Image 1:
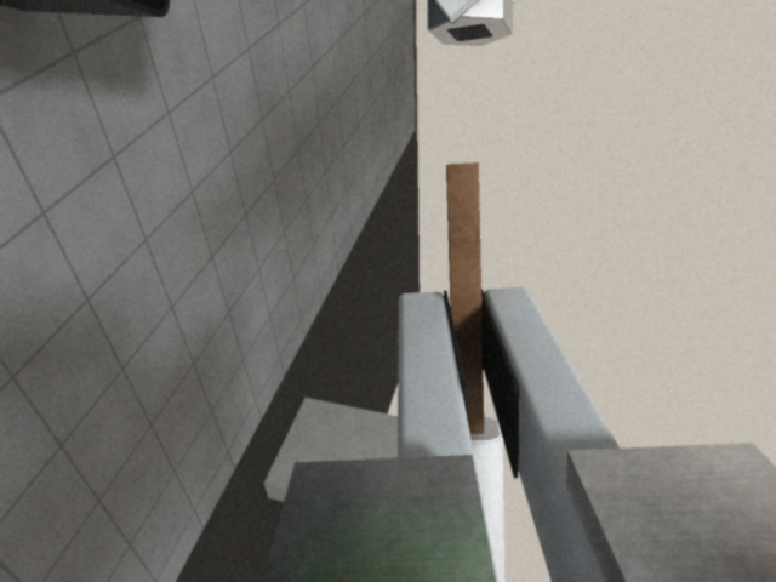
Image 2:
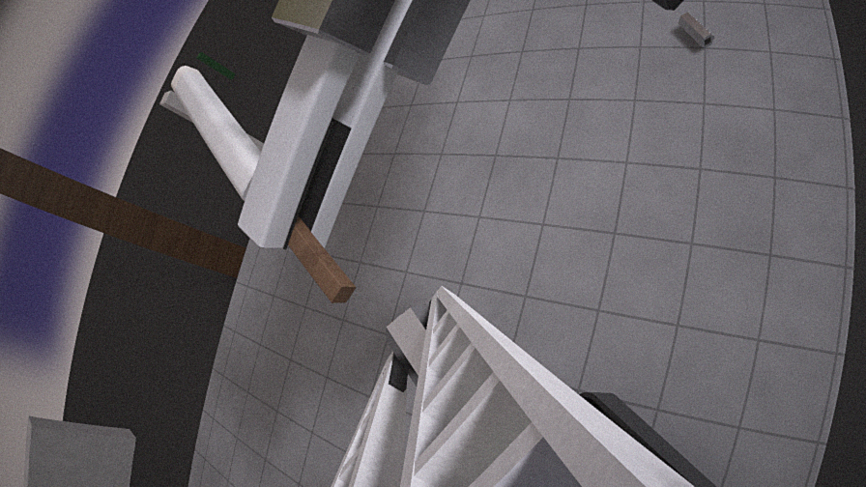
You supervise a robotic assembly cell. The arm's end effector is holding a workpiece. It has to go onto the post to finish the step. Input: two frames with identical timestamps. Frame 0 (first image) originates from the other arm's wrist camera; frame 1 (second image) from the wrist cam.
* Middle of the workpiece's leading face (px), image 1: (470, 33)
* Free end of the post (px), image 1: (462, 163)
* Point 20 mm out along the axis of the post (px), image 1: (459, 58)
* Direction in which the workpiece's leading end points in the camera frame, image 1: [-0.01, 1.00, 0.07]
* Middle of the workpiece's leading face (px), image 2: (408, 321)
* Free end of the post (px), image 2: (344, 295)
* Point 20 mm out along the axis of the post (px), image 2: (385, 345)
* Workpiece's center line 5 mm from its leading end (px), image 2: (418, 336)
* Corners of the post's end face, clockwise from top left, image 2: (341, 286), (356, 286), (345, 303), (331, 303)
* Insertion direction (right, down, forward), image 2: [-0.64, -0.63, 0.44]
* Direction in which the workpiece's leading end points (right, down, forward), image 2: [-0.55, -0.71, 0.45]
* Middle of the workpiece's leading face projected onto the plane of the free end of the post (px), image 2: (359, 265)
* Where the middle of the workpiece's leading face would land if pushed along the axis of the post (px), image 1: (473, 161)
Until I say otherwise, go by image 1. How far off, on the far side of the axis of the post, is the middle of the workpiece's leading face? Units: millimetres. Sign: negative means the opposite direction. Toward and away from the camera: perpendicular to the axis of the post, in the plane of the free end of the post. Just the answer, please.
-11
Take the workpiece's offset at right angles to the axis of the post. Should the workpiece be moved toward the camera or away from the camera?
away from the camera
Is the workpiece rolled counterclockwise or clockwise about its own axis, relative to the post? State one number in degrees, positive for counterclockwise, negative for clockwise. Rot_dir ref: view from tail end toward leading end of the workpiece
-18
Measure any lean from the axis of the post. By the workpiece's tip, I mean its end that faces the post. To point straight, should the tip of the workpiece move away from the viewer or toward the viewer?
away
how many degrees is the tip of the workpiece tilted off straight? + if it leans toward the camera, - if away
+7°
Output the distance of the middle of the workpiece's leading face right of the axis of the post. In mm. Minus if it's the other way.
2
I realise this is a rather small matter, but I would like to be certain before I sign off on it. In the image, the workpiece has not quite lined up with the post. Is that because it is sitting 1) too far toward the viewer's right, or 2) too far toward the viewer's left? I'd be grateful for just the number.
1
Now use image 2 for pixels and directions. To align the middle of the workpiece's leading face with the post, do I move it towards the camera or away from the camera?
Away
